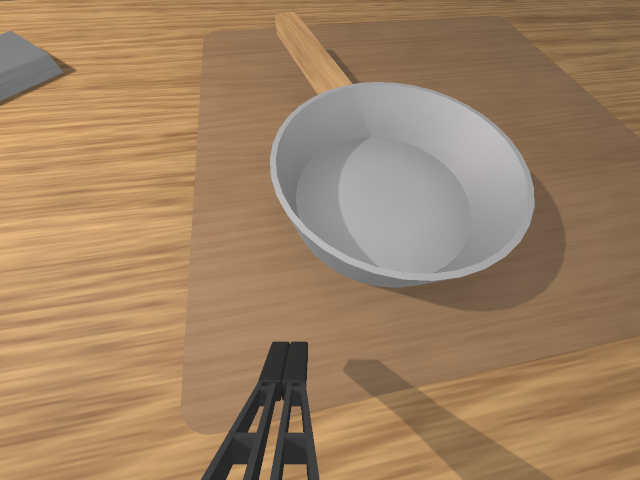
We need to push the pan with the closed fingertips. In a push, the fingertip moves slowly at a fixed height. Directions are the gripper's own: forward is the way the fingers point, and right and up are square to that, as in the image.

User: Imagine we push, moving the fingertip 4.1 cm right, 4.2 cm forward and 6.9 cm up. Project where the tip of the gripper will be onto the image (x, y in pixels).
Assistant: (367, 200)

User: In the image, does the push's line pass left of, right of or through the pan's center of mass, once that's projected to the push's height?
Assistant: Through it

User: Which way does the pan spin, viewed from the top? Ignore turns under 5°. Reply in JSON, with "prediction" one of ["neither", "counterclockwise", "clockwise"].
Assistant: {"prediction": "neither"}
